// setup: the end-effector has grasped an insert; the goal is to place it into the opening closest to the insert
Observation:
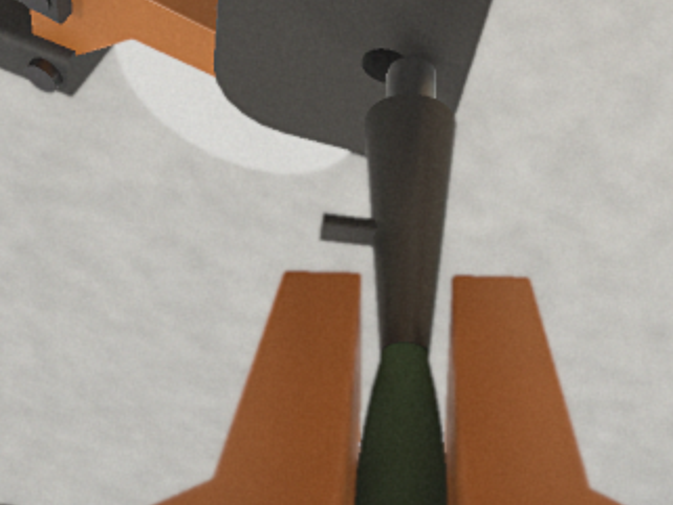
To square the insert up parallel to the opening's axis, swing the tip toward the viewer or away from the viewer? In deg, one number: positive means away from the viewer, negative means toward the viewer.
-3
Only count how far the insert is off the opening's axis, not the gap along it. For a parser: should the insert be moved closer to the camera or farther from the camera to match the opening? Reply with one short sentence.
It should be moved farther from the camera.
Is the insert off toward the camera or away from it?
toward
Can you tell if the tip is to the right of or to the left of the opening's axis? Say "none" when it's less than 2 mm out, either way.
right
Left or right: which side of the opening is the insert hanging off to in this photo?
right
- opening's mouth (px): (386, 66)
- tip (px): (411, 72)
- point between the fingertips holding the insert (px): (404, 357)
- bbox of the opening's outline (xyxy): [361, 48, 411, 83]
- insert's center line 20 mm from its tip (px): (407, 239)
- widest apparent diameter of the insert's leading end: 49 px
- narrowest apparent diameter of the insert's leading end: 33 px
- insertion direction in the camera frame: [0.19, -0.87, 0.45]
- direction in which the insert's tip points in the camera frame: [0.02, -0.88, 0.48]
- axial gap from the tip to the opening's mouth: 1 mm
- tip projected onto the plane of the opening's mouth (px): (414, 62)
